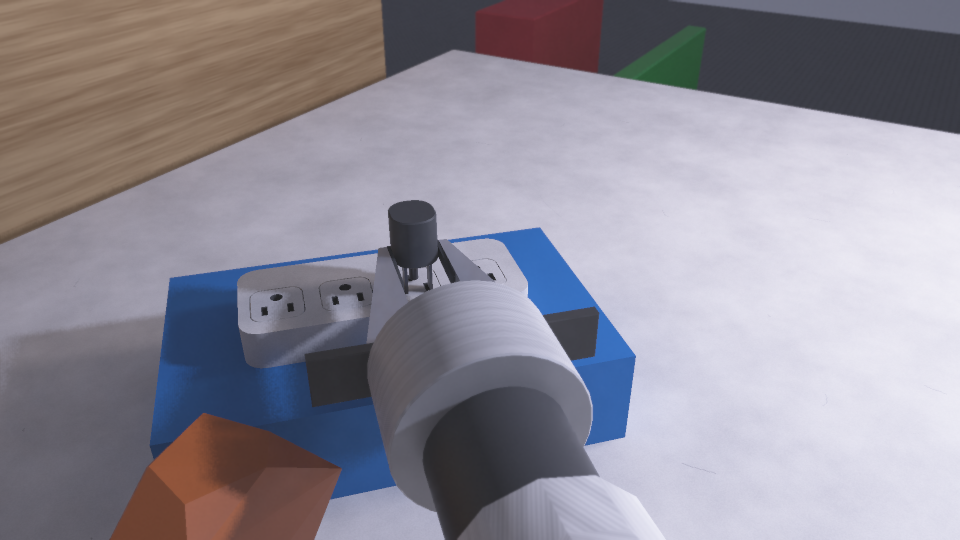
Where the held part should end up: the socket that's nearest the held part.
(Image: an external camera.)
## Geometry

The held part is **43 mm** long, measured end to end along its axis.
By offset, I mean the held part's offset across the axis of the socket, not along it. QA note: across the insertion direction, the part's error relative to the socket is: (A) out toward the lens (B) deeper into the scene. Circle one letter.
A
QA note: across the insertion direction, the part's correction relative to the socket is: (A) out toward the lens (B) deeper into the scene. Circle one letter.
B
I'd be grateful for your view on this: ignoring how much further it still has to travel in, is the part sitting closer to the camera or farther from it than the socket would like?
closer
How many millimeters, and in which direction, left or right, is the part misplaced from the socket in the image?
1.4 mm, right
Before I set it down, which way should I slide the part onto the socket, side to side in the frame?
Left
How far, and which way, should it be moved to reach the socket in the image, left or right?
1.4 mm left
